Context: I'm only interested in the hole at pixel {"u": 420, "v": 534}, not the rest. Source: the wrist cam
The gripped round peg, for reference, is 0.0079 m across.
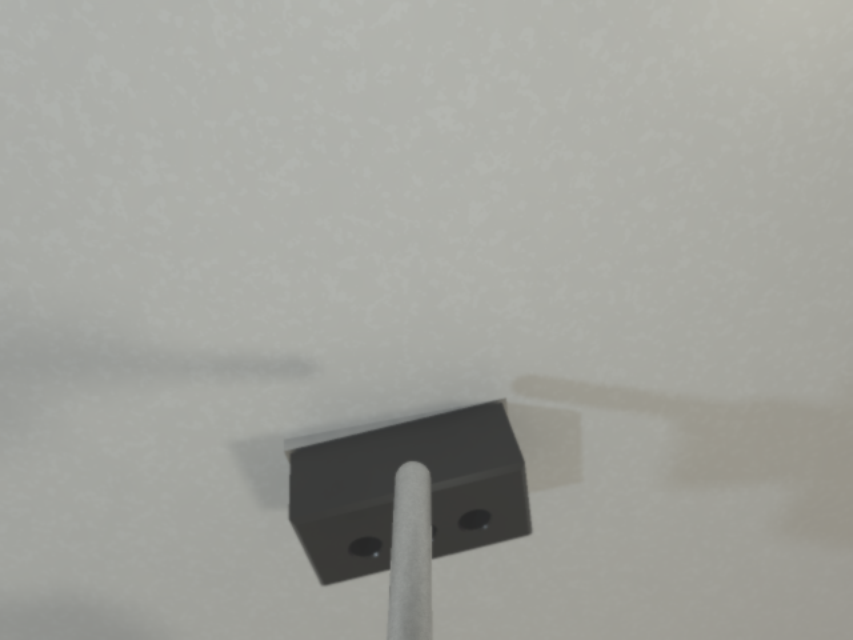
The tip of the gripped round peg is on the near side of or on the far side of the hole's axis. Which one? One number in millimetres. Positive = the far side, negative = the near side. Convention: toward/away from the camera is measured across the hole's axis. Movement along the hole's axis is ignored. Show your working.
Tip at (413,466), hole at (420,534)
Gap along the axis ≈ 8.2 mm
Pushed straight in, it lands at (408,439)
Its miss has a component of 94.9 px to the near side
Scale that way ≈ 2.6 px/mm
Offset = 94.9 / 2.6 = 36.5 mm
So: -36.5

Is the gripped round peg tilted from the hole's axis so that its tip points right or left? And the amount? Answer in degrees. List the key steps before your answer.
Tip at (413,466)
30 mm back along its center line: (410,590)
If it were straight, that would be at (436,588)
The difference has a component of 26.0 px left
At about 5.42 px/mm, that's 26.0 / 5.42 = 4.8 mm
Its tail end leans asin(4.8 / 30) = 9° that way, so its tip points right
So: 9° right
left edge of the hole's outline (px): (404,538)
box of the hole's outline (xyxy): [404, 524, 436, 544]
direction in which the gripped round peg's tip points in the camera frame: [0.00, -0.57, 0.82]
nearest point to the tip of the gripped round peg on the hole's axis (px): (425,561)
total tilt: 9°
